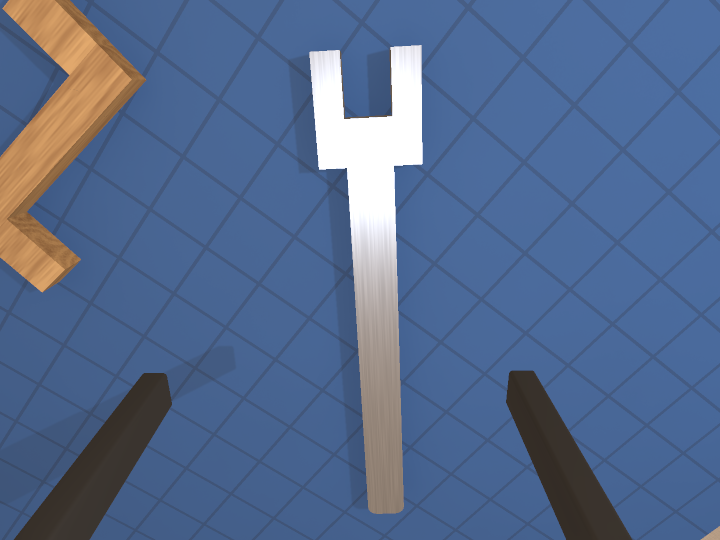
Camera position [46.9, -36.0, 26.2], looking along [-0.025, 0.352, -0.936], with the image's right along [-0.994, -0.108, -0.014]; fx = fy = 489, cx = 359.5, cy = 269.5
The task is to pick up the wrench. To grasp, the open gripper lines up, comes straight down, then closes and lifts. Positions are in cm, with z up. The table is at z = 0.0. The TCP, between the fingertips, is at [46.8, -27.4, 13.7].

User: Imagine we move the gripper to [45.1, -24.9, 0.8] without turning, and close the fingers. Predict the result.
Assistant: It's held firmly, and lifts cleanly.

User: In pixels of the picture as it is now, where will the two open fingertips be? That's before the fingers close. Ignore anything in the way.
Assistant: [286, 298] and [466, 296]

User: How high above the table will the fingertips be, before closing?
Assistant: 0.8 cm

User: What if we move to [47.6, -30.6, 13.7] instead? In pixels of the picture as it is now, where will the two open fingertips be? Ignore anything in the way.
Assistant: [139, 290] and [505, 286]

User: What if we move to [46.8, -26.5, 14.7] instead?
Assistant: [155, 434] and [509, 432]
